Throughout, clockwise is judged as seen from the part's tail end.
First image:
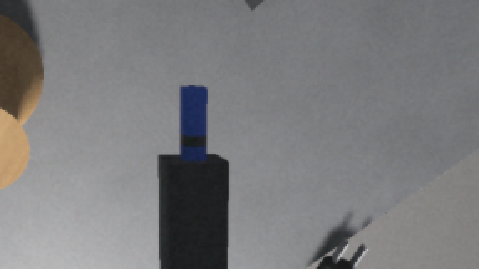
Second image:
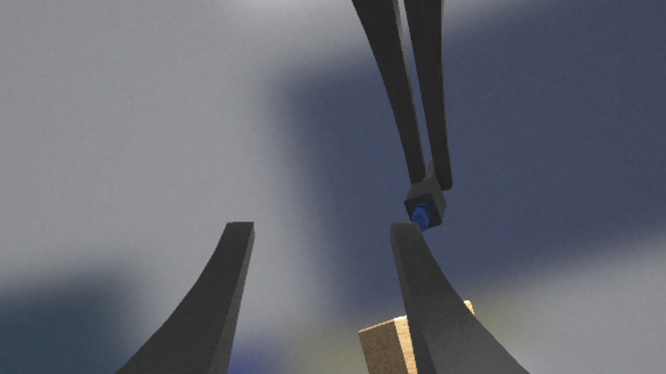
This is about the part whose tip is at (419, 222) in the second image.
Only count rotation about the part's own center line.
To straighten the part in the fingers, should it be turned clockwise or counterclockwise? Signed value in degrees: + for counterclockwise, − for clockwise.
10
